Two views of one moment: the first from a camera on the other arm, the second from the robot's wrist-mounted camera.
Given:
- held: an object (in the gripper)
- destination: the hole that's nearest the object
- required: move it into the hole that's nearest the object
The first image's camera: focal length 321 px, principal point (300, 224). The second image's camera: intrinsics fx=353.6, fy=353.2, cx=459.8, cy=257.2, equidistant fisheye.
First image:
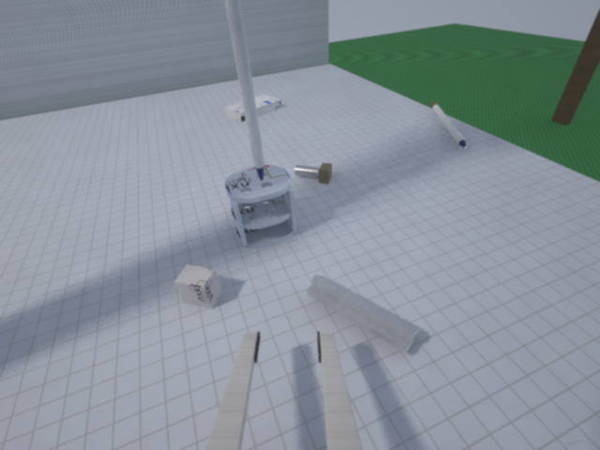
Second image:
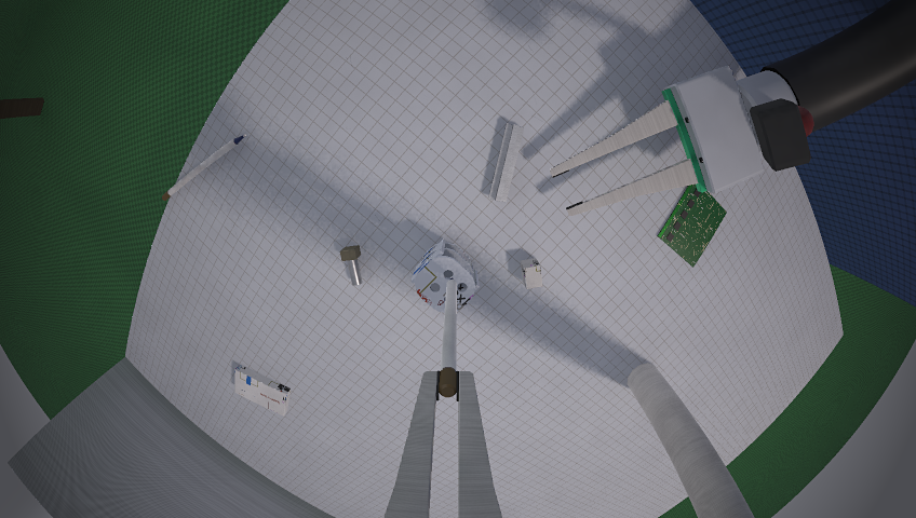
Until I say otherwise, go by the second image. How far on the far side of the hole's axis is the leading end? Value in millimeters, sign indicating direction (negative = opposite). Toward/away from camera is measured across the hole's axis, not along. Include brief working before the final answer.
The second image: leading end at (451, 277), hole at (448, 274)
The first image: leading end at (262, 184), hole at (266, 184)
Let g be the gap along the axis, d the offset away from the second image's camera, and s the offset to the right in the second image
s ≈ 3.0 mm
In the second image it looks 1.8 mm out along the axis: 0.34 g + 0.94 d - 0.01 s = 1.8
In the first image it looks 1.1 mm out along the axis: 0.86 g + 0.33 d - 0.4 s = 1.1
Solving: g = 2.2 mm, d = 1.1 mm
Answer: 1.1
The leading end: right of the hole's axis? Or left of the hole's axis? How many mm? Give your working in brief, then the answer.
Leading end at (451, 277), hole at (448, 274)
Gap along the axis ≈ 2.2 mm
Pushed straight in, it lands at (452, 276)
Its miss has a component of 3.8 px right
Scale that way ≈ 1.26 px/mm
Offset = 3.8 / 1.26 = 3.0 mm
Answer: 3.0 mm right
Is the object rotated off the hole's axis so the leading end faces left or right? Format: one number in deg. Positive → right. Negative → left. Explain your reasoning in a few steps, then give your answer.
Leading end at (451, 277)
50 mm back along its center line: (450, 303)
If it were straight, that would be at (450, 303)
The difference has a component of 0.5 px right
At about 1.53 px/mm, that's 0.5 / 1.53 = 0.3 mm
Its back end leans asin(0.3 / 50) = 0° that way
Answer: 0
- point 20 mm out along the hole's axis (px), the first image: (262, 159)
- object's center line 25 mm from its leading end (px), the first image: (257, 151)
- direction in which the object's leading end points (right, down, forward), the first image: [0.07, 0.77, 0.63]
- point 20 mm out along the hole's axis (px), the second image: (447, 283)
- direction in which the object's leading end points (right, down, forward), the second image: [-0.01, -0.29, 0.96]
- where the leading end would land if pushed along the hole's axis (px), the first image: (262, 186)
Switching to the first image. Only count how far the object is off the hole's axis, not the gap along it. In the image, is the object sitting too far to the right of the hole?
No
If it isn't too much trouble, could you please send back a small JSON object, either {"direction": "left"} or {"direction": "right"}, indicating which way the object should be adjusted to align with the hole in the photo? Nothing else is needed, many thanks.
{"direction": "right"}
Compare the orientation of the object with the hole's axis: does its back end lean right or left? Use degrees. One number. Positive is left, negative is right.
0
